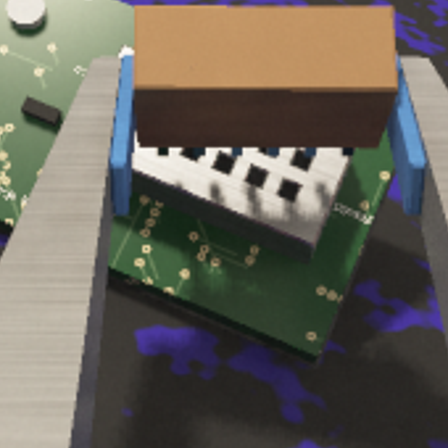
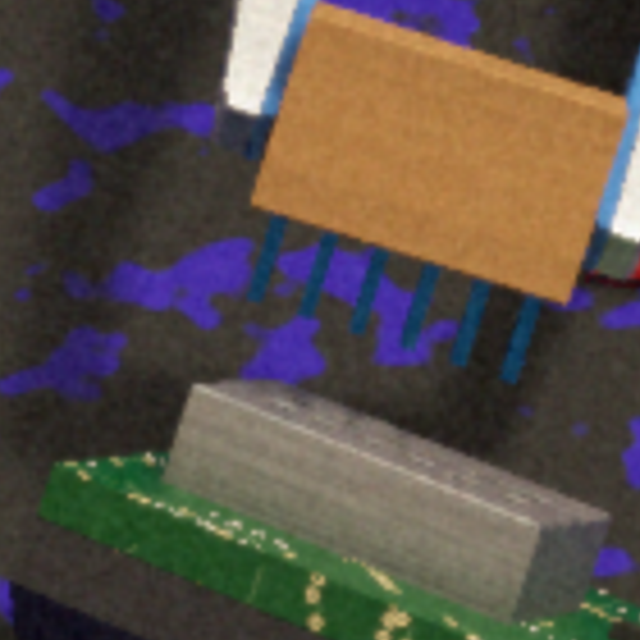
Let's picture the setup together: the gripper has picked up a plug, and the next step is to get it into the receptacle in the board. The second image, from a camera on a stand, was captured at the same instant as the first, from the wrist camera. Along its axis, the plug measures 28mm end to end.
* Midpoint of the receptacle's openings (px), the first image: [215, 141]
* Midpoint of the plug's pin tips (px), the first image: [254, 134]
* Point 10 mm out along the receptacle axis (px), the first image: [216, 116]
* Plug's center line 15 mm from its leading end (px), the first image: [259, 91]
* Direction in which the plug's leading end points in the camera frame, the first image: [-0.01, 0.40, 0.92]
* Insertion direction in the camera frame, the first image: [-0.01, 0.39, 0.92]
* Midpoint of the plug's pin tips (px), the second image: [382, 335]
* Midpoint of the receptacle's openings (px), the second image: [404, 449]
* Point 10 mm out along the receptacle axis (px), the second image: [436, 351]
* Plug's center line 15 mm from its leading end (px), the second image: [429, 188]
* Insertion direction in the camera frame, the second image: [-0.32, 0.94, 0.13]
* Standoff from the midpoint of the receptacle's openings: 9.5 mm
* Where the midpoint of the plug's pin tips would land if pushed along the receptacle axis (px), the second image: [352, 427]
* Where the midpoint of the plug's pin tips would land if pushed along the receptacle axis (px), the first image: [251, 157]
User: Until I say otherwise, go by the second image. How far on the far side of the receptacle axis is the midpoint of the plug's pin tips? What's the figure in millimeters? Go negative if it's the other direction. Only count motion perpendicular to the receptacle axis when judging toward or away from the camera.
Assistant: 2.4
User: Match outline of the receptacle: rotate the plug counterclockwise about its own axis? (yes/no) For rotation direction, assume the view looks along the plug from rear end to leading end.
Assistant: No
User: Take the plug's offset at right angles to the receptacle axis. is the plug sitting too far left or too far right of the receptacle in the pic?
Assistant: too far left
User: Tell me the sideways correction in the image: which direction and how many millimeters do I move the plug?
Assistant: Right, 5.4 mm
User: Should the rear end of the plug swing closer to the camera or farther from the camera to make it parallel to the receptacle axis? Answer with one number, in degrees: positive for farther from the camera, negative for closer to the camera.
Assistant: 0.9
